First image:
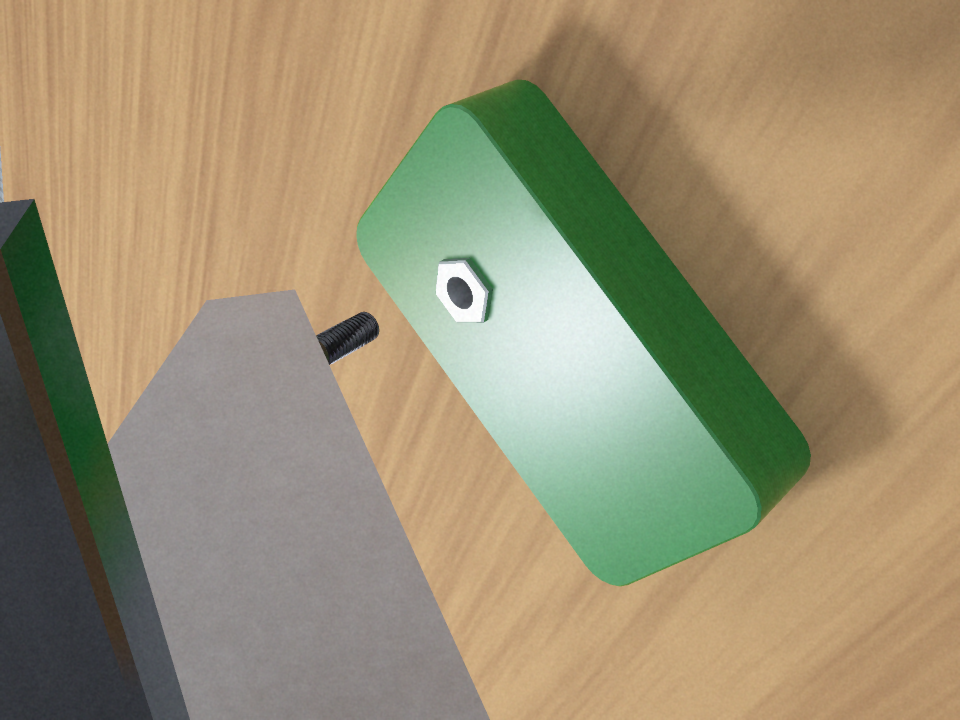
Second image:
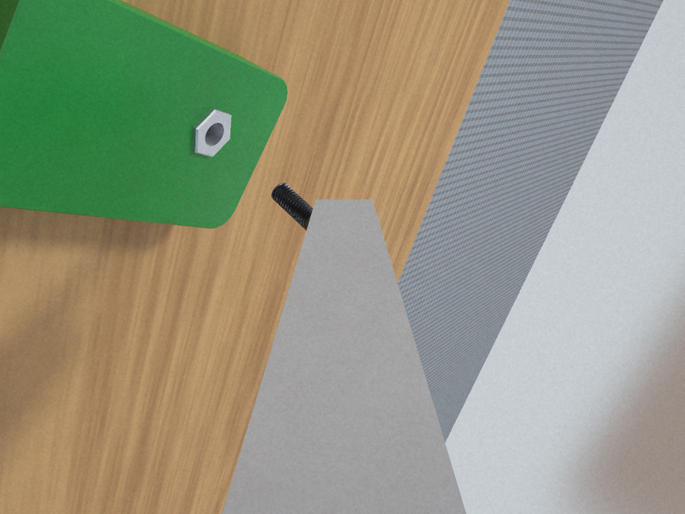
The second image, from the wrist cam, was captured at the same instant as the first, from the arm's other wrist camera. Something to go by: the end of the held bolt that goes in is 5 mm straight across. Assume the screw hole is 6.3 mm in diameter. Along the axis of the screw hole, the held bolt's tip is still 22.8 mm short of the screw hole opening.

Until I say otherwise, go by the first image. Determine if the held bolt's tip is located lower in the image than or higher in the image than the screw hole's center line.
Higher
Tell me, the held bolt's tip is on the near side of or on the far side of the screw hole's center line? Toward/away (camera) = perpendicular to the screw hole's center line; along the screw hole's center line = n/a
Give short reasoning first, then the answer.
The first image: leading end at (367, 325), screw hole at (459, 293)
The second image: leading end at (278, 190), screw hole at (214, 134)
Let g be the gap along the axis, d the offset away from the first image's camera, and s the offset downward in the first image
s ≈ -2.5 mm
In the first image it looks 15.2 mm out along the axis: 0.76 g + 0.65 d + 0.01 s = 15.2
In the second image it looks 3.4 mm across the axis (down is positive): -1.0 d - 0.03 s = 3.4
Solving: g = 22.9 mm, d = -3.3 mm
Answer: Near side
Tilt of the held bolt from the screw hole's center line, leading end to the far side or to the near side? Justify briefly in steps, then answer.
If it were straight, the held bolt would be seen about 55° from end-on
It's seen about 46° from end-on
Its back end leans 55 - 46 = 9° to the near side, so its leading end points to the far side
Answer: Far side
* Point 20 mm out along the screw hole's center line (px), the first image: (377, 338)
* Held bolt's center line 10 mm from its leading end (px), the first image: (325, 348)
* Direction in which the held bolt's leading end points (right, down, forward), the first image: [0.55, -0.37, 0.75]
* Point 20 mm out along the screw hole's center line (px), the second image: (273, 170)
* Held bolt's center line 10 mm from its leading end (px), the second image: (306, 216)
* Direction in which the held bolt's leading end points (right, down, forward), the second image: [-0.66, -0.62, 0.42]
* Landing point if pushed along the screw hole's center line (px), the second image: (212, 149)
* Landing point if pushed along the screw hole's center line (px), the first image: (463, 274)
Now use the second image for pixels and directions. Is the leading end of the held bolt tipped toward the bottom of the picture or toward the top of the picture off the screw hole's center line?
Up
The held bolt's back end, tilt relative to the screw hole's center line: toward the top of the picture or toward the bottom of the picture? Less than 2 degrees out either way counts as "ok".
Down
